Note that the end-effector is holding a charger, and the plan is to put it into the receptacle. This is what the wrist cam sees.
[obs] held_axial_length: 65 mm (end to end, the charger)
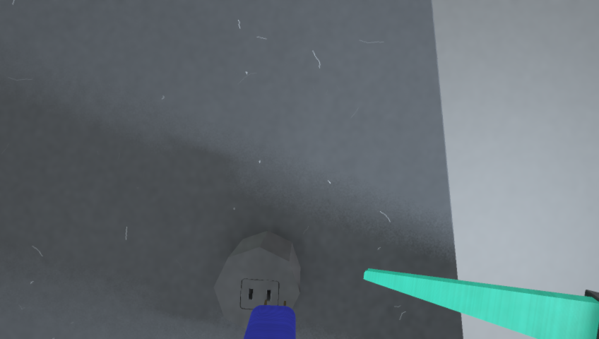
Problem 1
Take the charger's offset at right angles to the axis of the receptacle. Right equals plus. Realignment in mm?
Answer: -12 mm

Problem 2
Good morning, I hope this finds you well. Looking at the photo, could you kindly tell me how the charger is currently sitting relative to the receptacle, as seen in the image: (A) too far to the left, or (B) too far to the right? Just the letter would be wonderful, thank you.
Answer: B
